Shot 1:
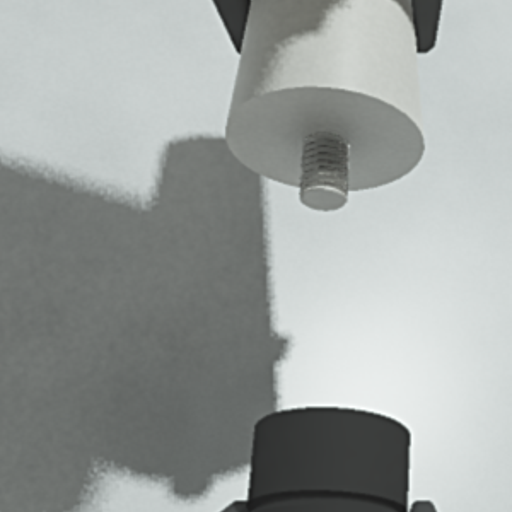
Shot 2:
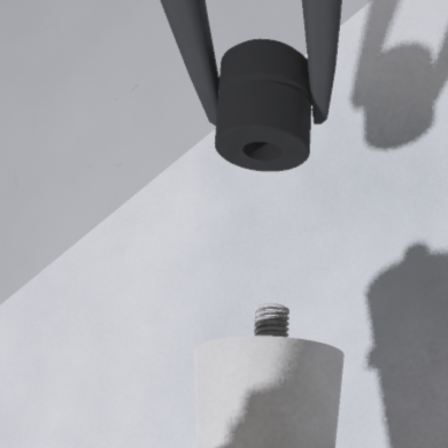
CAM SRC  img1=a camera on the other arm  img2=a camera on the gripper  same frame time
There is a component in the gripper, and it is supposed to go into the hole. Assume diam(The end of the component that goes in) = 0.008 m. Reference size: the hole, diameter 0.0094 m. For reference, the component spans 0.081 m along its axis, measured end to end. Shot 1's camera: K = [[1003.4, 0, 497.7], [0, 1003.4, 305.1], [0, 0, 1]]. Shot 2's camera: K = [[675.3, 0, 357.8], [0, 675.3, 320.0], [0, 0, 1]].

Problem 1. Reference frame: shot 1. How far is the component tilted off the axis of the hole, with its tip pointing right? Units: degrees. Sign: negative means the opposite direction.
+1
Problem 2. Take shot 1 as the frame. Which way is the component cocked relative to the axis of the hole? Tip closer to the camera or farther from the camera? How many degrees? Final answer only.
Farther, 2°
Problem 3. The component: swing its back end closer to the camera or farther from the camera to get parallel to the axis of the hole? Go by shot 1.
Farther
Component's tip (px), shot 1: (323, 200)
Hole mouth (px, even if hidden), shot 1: (333, 430)
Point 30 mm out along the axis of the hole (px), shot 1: (346, 249)
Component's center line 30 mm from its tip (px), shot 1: (331, 48)
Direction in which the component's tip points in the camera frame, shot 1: [0.02, 0.92, -0.38]
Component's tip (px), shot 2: (272, 308)
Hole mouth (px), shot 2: (262, 151)
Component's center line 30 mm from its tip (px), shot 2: (266, 443)
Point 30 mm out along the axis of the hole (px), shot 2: (255, 271)
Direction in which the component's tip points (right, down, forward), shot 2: [0.00, -0.96, 0.28]
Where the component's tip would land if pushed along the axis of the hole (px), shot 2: (280, 150)
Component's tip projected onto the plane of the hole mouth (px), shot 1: (303, 430)
